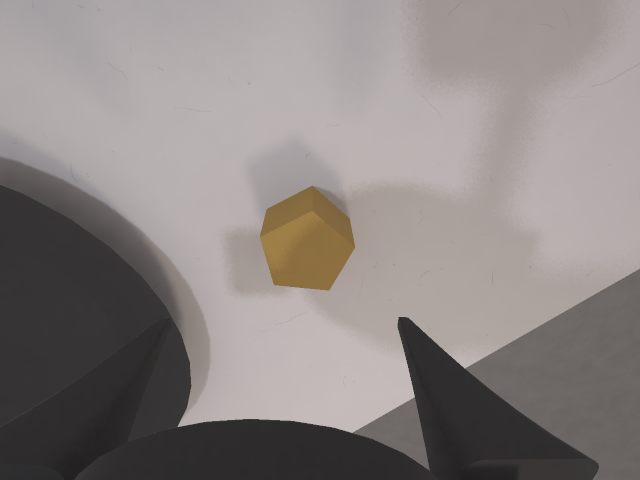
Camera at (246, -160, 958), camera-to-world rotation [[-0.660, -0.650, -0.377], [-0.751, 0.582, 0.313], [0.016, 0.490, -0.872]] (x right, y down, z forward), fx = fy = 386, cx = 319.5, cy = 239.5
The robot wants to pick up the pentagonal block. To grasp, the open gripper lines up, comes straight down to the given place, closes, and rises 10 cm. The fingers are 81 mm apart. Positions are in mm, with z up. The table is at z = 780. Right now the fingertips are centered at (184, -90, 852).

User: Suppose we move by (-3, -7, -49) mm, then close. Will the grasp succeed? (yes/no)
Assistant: yes

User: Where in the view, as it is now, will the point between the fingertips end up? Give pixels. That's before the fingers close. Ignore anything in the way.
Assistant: (308, 247)

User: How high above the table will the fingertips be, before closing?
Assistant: 23 mm

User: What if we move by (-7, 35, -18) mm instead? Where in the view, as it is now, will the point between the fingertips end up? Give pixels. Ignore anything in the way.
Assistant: (240, 345)
